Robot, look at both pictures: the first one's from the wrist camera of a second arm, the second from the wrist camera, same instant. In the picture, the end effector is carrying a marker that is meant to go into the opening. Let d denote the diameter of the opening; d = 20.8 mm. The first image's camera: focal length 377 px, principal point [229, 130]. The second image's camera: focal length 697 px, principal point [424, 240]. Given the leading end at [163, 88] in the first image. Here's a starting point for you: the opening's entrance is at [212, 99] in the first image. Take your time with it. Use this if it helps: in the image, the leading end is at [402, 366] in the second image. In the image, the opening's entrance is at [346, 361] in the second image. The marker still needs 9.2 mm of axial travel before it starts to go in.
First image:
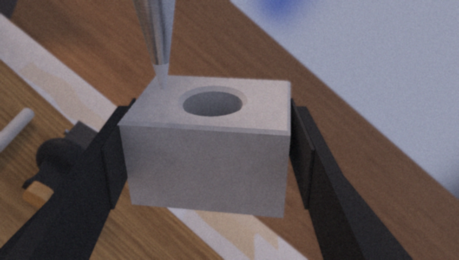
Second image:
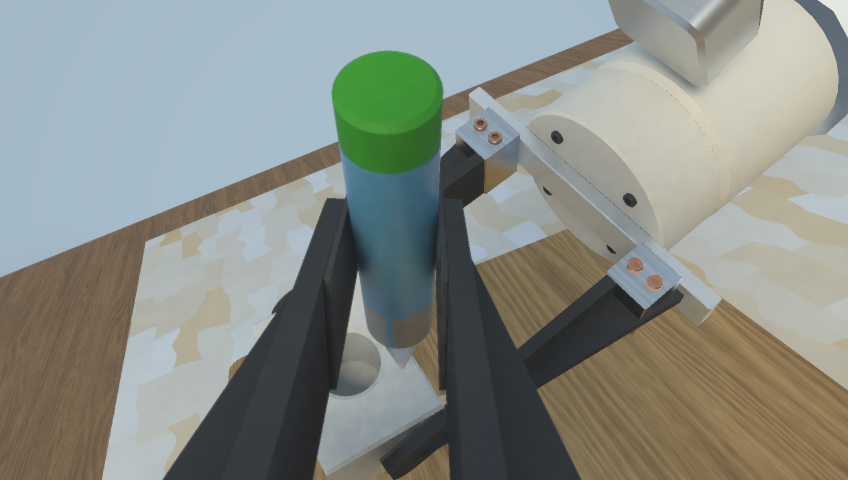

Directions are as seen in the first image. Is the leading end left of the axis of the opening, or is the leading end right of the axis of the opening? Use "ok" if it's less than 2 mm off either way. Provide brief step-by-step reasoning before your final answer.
Leading end at [163, 88], opening at [212, 99]
Gap along the axis ≈ 9.2 mm
Pushed straight in, it lands at [166, 114]
Its miss has a component of 47.3 px left
Scale that way ≈ 3.02 px/mm
Offset = 47.3 / 3.02 = 15.7 mm
Answer: left
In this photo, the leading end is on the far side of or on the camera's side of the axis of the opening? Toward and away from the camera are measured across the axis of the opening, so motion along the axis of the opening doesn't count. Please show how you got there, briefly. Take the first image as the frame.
The first image: leading end at [163, 88], opening at [212, 99]
The second image: leading end at [402, 366], opening at [346, 361]
Let g be the gap along the axis, d the offset away from the first image's camera, and s the offset to the right in the first image
s ≈ -15.7 mm
In the first image it looks 4.0 mm out along the axis: 0.9 g + 0.44 d + 0.03 s = 4.0
In the second image it looks 15.2 mm across the axis (right is positive): -0.87 d - 0.49 s = 15.2
Solving: g = 9.2 mm, d = -8.6 mm
Answer: camera's side
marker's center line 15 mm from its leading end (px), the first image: [158, 40]
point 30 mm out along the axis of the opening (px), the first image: [209, 10]
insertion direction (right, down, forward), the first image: [0.01, 0.86, 0.51]
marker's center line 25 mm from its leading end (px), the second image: [400, 331]
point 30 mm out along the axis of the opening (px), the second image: [337, 321]
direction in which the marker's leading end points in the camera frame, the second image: [-0.01, 0.51, 0.86]
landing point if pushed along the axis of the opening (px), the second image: [402, 377]
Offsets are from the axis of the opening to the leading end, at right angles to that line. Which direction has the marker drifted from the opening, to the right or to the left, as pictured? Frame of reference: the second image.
It has drifted to the right.
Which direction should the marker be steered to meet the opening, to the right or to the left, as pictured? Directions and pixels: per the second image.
It should be steered to the left.
